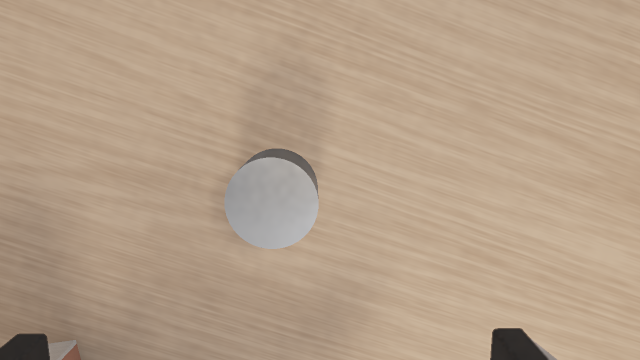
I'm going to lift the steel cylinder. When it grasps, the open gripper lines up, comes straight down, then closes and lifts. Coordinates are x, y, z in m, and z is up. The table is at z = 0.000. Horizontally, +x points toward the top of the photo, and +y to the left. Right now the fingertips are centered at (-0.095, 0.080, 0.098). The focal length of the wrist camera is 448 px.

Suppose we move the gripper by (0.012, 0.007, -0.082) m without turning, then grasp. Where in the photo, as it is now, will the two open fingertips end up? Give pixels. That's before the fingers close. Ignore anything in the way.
(147, 215) and (395, 213)

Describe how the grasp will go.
It's held firmly, and lifts cleanly.
